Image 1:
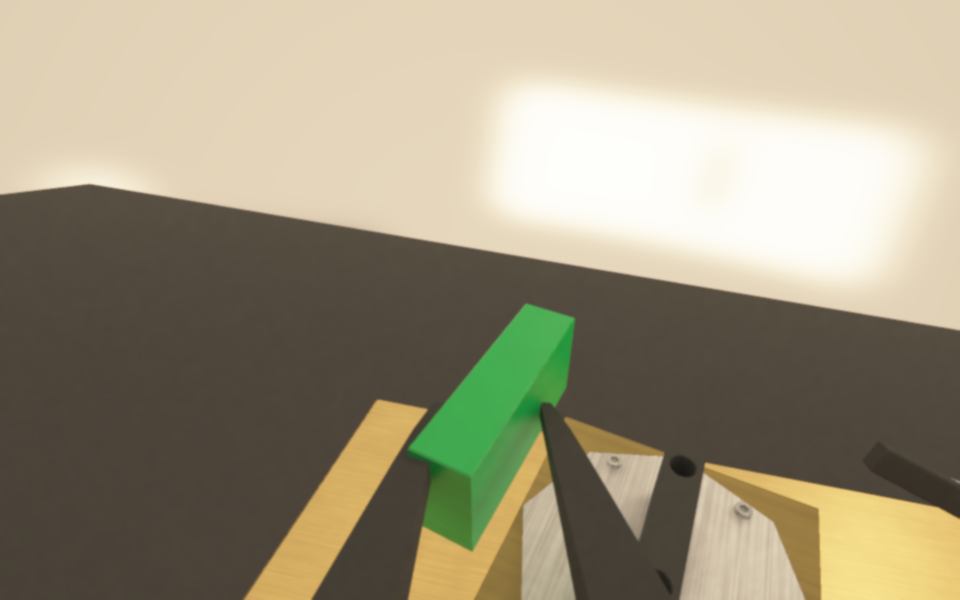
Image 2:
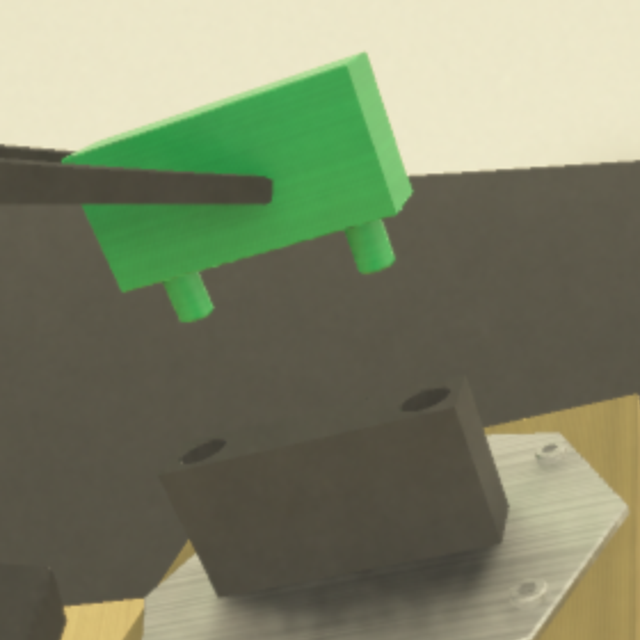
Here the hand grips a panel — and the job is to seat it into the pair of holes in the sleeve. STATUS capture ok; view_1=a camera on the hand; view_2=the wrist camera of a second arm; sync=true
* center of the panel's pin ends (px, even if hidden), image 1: [500, 471]
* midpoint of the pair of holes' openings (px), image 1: [670, 519]
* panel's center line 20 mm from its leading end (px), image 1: [502, 426]
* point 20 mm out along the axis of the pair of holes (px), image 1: [685, 478]
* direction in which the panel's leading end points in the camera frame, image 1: [-0.01, 0.82, 0.57]
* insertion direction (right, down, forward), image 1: [-0.01, 0.82, 0.57]
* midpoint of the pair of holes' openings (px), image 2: [309, 425]
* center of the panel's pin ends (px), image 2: [285, 292]
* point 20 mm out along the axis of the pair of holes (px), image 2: [267, 324]
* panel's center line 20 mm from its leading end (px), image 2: [250, 204]
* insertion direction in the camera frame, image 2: [0.31, 0.84, 0.44]
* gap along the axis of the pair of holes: 11.5 mm
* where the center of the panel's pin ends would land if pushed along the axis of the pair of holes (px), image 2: [304, 340]
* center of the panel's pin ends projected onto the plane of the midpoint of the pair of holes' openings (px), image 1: [499, 493]
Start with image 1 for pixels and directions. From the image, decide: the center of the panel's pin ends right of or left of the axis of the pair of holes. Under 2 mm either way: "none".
left
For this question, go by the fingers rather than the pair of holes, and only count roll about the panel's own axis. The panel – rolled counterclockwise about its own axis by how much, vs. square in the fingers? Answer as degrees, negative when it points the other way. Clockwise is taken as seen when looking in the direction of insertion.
-27.4
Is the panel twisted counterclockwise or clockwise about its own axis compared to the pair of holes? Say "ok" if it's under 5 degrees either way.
ok
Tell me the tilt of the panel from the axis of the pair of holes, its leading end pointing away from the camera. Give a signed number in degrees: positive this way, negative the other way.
-0.1
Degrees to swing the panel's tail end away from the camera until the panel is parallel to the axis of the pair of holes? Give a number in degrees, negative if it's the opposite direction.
-0.1
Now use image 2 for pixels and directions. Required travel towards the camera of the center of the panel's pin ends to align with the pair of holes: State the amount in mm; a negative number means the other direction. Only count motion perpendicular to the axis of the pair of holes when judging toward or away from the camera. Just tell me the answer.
53.2
